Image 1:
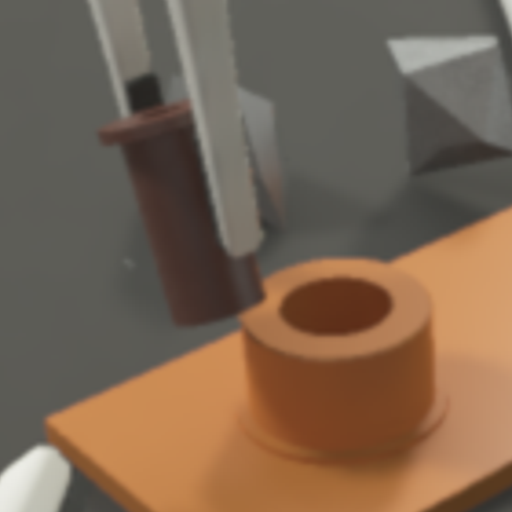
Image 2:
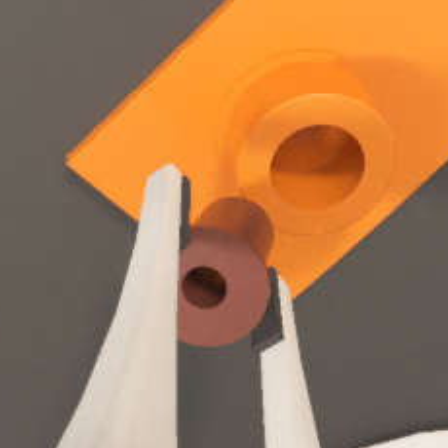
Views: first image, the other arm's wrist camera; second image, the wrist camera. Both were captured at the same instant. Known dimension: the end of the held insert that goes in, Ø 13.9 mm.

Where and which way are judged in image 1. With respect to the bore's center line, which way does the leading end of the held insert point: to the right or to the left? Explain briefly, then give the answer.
Leading end at [220, 310]
20 mm back along its center line: [180, 177]
If it were straight, that would be at [207, 186]
The difference has a component of 28.2 px to the left
At about 7.22 px/mm, that's 28.2 / 7.22 = 3.9 mm
Its tail end leans asin(3.9 / 20) = 11° that way, so its leading end points to the right
So: right
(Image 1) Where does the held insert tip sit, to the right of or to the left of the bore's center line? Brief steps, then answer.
Leading end at [220, 310], bore at [336, 305]
Gap along the axis ≈ 5.0 mm
Pushed straight in, it lands at [223, 339]
Its miss has a component of 115.3 px to the left
Scale that way ≈ 6.87 px/mm
Offset = 115.3 / 6.87 = 16.8 mm
So: left
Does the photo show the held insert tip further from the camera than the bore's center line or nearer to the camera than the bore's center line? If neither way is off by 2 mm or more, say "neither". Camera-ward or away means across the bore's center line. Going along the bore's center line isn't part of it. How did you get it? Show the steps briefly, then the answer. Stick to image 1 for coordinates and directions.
Image 1: leading end at [220, 310], bore at [336, 305]
Image 2: leading end at [234, 234], bore at [317, 168]
Let g be the gap along the axis, d the offset away from image 1's camera, and s the offset to the right in image 1
s ≈ -16.8 mm
In image 1 it looks 0.5 mm out along the axis: 0.86 g + 0.52 d + 0.02 s = 0.5
In image 2 it looks 5.4 mm out along the axis: 0.49 g - 0.85 d + 0.17 s = 5.4
Solving: g = 5.1 mm, d = -6.8 mm
So: nearer
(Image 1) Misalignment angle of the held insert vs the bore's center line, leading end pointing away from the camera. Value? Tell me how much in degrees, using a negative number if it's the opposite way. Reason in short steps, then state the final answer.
If it were straight, the held insert would be seen about 59° from end-on
It's seen about 78° from end-on
Its tail end leans 78 - 59 = 19° further from the camera, so its leading end points nearer to the camera
So: -19
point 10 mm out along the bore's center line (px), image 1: [332, 247]
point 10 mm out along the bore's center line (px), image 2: [329, 194]
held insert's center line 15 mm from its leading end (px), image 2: [220, 259]
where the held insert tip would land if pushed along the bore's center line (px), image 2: [231, 220]
